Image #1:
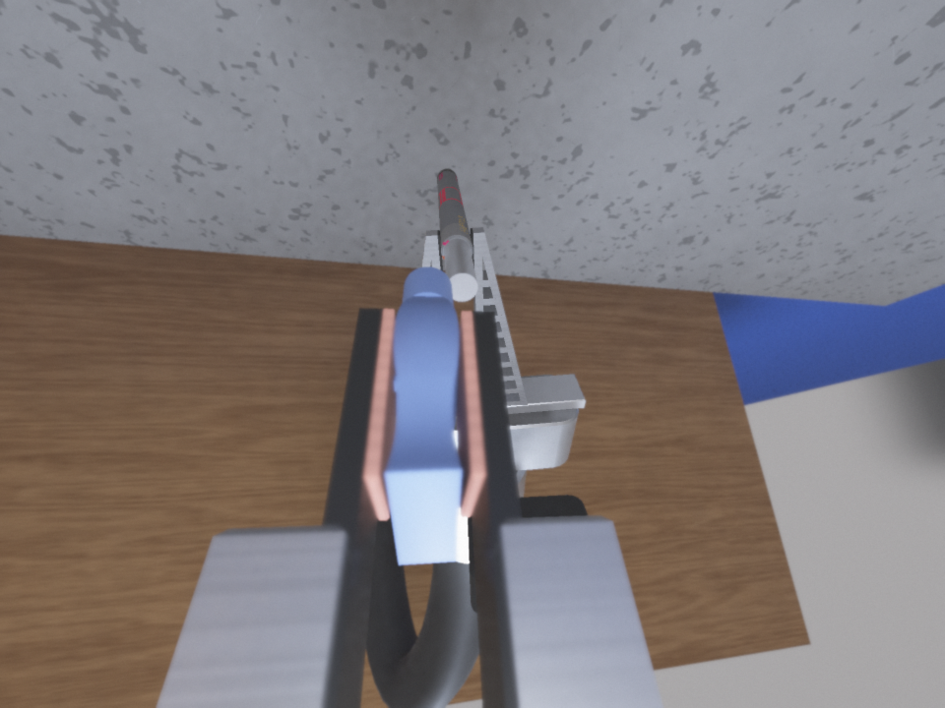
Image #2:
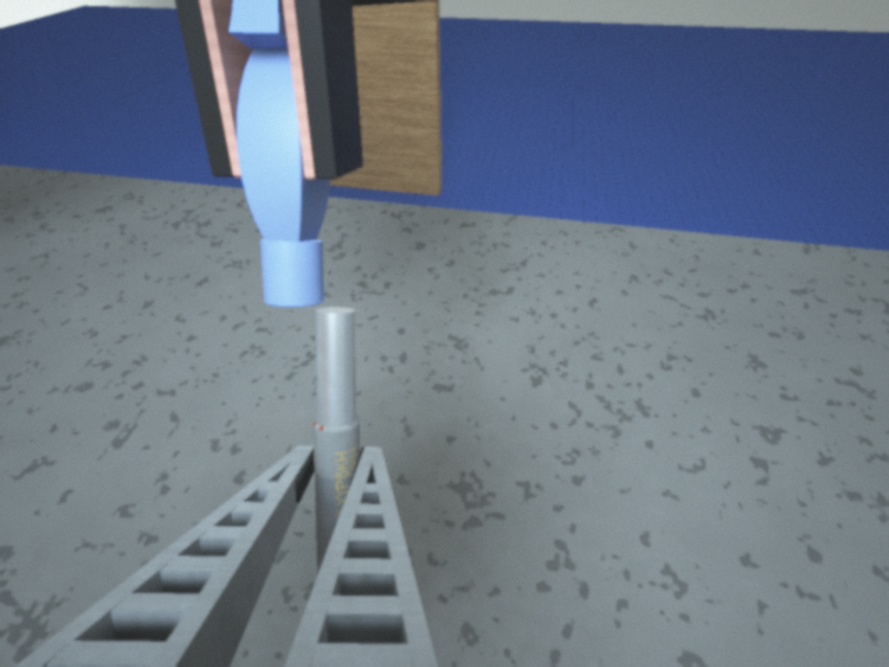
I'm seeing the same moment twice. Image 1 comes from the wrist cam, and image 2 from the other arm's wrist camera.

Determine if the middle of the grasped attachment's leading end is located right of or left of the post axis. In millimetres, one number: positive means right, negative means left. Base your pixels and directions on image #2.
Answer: -9
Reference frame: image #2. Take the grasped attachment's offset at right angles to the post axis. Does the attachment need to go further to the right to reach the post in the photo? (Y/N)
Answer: Y
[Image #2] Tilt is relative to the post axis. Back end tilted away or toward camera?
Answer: toward
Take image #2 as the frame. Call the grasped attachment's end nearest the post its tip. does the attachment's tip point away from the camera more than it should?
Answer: yes
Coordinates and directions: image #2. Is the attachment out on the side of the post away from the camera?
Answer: Yes
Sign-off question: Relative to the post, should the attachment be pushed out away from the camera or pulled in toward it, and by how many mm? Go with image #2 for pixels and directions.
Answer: In toward the camera, 4 mm
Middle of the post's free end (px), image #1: (462, 287)
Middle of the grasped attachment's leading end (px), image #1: (428, 288)
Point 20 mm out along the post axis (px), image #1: (467, 327)
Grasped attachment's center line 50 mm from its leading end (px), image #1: (426, 436)
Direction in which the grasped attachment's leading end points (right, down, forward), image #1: [-0.08, -0.63, 0.77]
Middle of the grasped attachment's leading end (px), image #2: (295, 301)
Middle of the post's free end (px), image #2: (335, 310)
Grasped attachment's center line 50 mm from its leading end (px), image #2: (283, 50)
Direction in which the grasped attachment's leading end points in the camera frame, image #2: [-0.03, 0.97, 0.24]
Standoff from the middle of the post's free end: 1 mm
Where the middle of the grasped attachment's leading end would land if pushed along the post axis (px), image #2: (295, 308)
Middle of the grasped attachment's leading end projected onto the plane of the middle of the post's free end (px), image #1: (428, 285)
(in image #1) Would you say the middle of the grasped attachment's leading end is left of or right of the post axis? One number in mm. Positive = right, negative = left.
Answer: -9
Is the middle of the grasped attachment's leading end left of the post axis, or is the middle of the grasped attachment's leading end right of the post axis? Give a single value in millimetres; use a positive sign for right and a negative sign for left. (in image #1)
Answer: -9
